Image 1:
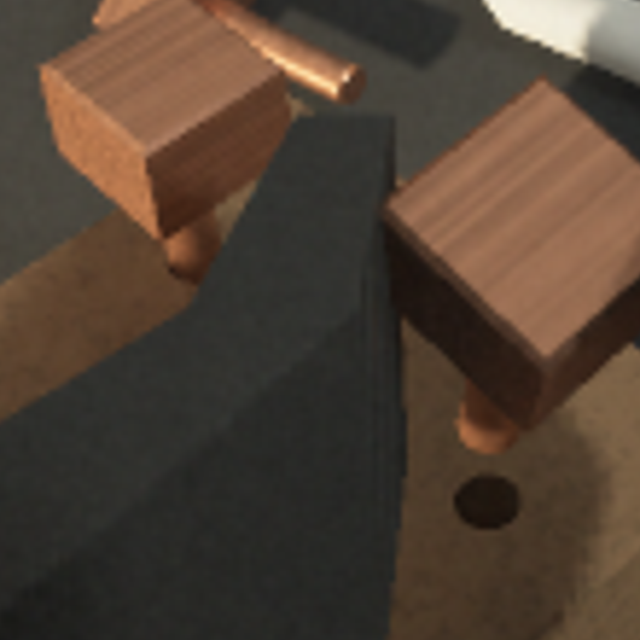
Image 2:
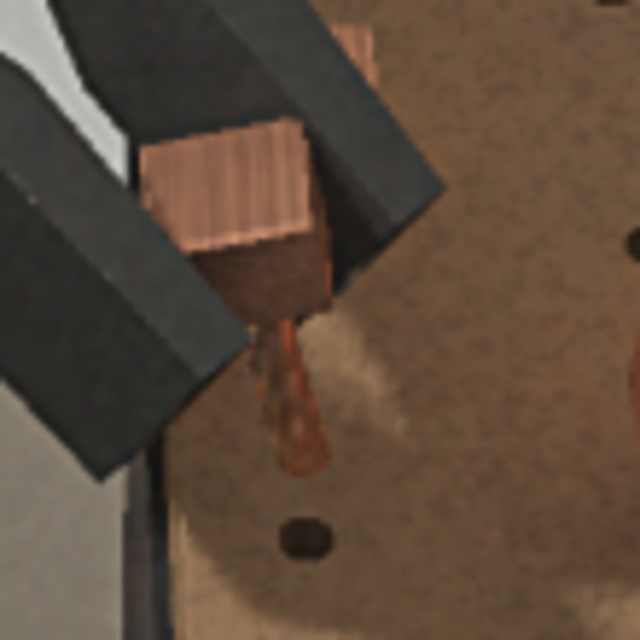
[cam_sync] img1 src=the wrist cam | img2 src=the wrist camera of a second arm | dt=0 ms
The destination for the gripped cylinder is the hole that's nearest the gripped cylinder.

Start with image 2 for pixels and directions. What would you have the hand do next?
Tilt the gripped cylinder's tail end 15.7° right and 3.5° towards the camera, pivoting on its tip. Shift the gripped cylinder 0.7 mm right. Then push it straight in.
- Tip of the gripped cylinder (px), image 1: (489, 425)
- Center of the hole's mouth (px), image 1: (487, 501)
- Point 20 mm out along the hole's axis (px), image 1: (479, 323)
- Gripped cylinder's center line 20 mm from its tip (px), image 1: (523, 297)
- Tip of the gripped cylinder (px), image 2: (305, 460)
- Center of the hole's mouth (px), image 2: (306, 539)
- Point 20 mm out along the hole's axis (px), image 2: (322, 378)
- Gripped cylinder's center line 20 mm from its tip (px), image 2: (252, 281)
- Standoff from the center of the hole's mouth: 9.9 mm
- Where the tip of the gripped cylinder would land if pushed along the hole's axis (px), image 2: (298, 538)
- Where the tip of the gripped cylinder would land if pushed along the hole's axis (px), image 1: (493, 508)
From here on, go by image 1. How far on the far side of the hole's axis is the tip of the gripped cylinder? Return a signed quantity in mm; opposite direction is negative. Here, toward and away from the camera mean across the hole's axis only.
-0.6
